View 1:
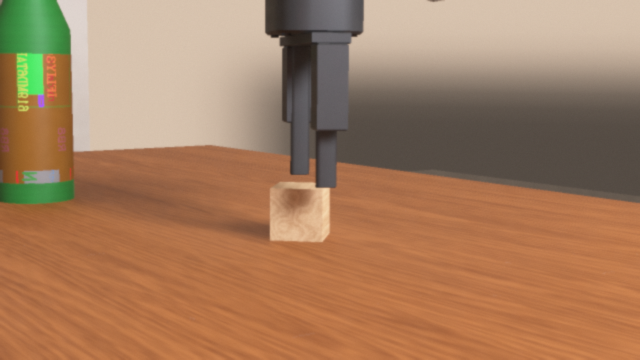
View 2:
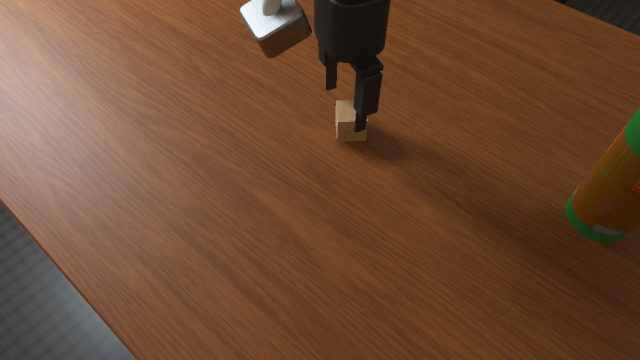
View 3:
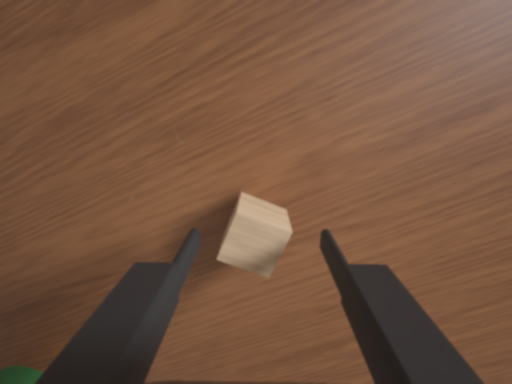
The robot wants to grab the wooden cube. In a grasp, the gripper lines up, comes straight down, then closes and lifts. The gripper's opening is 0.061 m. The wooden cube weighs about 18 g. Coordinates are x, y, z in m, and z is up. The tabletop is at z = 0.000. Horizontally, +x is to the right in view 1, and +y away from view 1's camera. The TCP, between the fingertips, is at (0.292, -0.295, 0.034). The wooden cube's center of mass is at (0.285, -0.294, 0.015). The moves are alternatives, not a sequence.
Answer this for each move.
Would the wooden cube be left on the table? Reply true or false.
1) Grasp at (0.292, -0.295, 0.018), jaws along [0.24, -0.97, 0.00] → false
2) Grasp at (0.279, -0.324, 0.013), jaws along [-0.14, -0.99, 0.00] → true
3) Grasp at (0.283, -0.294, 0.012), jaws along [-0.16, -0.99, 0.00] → false
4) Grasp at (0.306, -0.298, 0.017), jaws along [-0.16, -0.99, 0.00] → true
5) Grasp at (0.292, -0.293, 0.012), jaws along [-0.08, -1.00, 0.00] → false
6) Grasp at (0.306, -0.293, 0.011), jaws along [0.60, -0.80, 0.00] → true
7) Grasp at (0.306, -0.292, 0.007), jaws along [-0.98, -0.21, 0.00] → true
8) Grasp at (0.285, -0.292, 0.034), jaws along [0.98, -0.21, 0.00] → true
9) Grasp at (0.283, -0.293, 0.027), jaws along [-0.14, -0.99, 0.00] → false
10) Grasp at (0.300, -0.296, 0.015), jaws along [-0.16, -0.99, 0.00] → false
